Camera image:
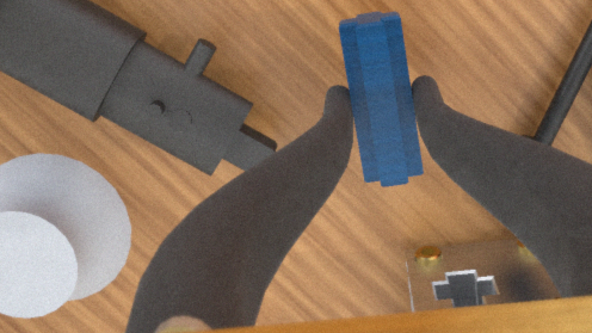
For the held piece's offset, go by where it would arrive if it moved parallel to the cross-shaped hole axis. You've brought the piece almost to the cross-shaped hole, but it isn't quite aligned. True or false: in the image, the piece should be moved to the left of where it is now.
False
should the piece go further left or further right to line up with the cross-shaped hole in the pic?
further right
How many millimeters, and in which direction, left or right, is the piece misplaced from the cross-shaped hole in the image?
13.3 mm, left
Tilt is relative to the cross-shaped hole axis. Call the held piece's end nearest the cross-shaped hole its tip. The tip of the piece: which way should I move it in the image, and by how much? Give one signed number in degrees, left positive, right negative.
2°
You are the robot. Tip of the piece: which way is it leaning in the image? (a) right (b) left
a
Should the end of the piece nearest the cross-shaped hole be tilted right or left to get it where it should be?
left
